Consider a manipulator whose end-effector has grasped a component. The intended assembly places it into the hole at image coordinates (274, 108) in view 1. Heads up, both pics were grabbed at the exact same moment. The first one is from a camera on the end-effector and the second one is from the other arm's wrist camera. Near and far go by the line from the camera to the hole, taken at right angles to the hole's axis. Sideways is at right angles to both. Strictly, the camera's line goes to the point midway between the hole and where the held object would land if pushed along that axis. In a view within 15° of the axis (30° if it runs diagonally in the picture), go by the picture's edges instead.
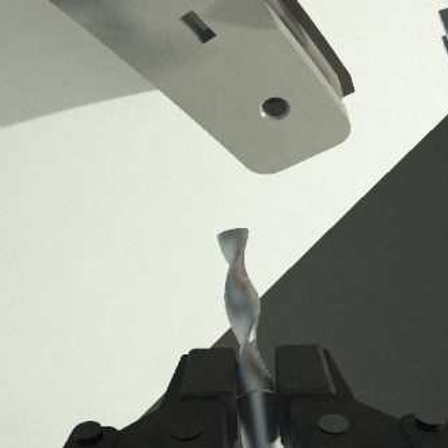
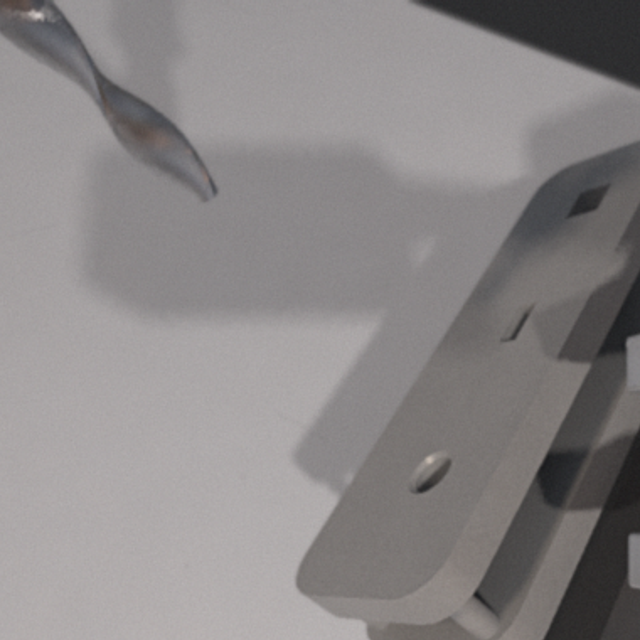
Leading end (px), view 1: (232, 233)
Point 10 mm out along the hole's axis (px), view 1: (276, 129)
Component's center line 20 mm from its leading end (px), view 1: (243, 309)
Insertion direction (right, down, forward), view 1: [-0.04, -0.91, 0.42]
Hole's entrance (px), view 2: (430, 472)
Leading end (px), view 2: (207, 194)
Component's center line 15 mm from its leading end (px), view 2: (118, 107)
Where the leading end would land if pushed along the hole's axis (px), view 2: (435, 421)
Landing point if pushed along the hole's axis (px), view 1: (231, 94)

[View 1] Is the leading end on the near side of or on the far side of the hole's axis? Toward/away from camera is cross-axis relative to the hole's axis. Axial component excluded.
Near side

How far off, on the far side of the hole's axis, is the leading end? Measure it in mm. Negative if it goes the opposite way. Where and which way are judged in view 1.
-6.6

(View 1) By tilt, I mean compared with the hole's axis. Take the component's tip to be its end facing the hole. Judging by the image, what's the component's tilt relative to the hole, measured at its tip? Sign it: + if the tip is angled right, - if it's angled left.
-6°

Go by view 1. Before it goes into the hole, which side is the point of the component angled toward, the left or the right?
It's angled toward the left.

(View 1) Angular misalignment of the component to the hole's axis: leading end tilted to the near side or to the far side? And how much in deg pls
0°

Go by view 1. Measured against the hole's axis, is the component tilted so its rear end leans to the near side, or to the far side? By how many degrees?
0°

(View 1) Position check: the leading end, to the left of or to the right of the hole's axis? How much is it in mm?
13.0 mm left

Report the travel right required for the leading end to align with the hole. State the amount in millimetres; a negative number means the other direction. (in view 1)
+13.0
